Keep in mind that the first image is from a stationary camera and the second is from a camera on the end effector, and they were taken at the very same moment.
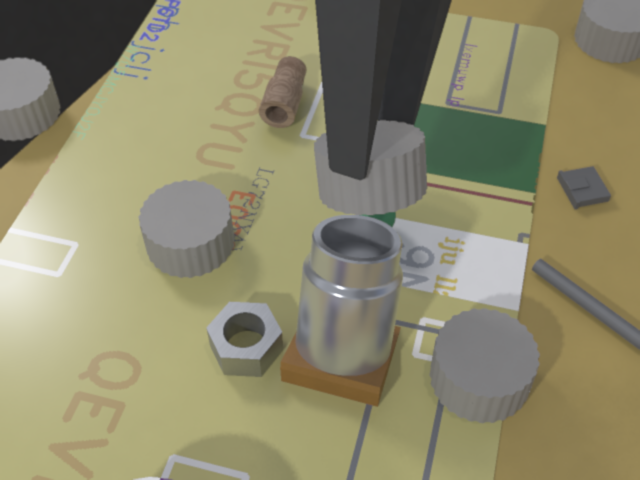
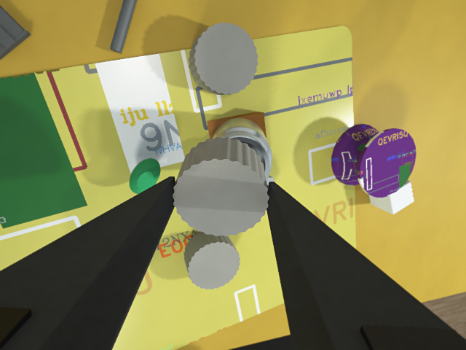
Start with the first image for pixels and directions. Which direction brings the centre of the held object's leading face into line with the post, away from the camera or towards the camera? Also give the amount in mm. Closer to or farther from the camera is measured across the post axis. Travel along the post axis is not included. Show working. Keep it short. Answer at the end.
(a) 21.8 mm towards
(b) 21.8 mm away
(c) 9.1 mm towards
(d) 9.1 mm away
The first image: leading end at (373, 191), post at (357, 237)
The second image: leading end at (222, 175), post at (239, 167)
Let g be the gap along the axis, d the offset away from the first image's camera, and s the offset to the right in the first image
s ≈ 4.1 mm
In the first image it looks 21.4 mm out along the axis: 0.85 g + 0.52 d = 21.4
In the second image it looks -9.8 mm across the axis (right is positive): -0.96 d - 0.27 s = -9.8
Solving: g = 19.6 mm, d = 9.1 mm
=> c

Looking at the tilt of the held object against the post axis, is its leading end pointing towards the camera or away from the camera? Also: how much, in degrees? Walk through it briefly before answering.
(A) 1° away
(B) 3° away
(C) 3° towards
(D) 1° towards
If it were straight, the held object would be seen about 62° from end-on
It's seen about 65° from end-on
Its back end leans 65 - 62 = 3° away from the camera, so its leading end points towards the camera
=> C

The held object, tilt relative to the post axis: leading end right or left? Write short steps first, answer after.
Leading end at (373, 191)
10 mm back along its center line: (371, 170)
If it were straight, that would be at (375, 171)
The difference has a component of 4.5 px left
At about 2.26 px/mm, that's 4.5 / 2.26 = 2.0 mm
Its back end leans asin(2.0 / 10) = 12° that way, so its leading end points right
=> right
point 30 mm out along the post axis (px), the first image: (365, 178)
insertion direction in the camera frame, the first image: [-0.09, 0.84, 0.53]
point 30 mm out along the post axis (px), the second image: (240, 184)
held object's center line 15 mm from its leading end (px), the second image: (221, 190)
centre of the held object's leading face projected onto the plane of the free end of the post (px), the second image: (224, 165)
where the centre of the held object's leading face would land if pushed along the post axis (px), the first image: (367, 228)

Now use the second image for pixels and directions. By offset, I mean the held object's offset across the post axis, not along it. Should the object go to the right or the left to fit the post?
It should go to the right.

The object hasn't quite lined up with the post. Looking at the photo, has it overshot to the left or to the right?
It has overshot to the left.

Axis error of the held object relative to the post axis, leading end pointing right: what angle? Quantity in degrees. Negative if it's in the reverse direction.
-1
